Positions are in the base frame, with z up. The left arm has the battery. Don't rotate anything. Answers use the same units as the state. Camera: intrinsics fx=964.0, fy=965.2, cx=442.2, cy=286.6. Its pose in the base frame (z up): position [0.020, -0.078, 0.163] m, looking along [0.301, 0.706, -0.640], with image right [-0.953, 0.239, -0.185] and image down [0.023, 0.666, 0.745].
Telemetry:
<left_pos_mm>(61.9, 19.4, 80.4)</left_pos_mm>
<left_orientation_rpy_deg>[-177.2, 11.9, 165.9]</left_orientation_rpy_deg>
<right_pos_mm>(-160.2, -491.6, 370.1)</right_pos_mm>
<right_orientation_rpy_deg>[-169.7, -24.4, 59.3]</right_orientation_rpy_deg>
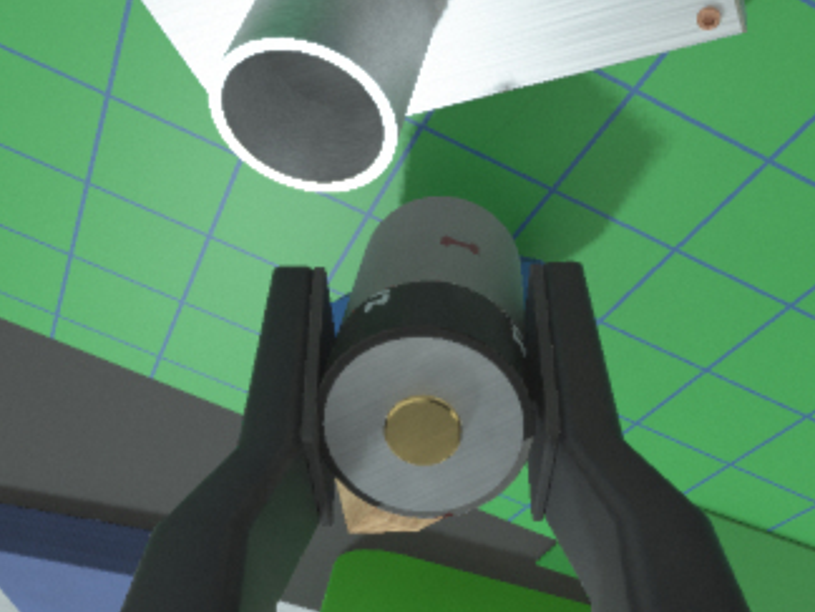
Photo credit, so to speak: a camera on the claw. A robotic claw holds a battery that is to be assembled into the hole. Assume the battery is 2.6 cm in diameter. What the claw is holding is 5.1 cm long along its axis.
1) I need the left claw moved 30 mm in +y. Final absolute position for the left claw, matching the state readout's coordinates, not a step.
(61.9, 49.4, 80.4)
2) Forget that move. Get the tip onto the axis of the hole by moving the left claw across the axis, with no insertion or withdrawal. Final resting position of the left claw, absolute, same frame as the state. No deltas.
(84.0, -1.5, 80.4)
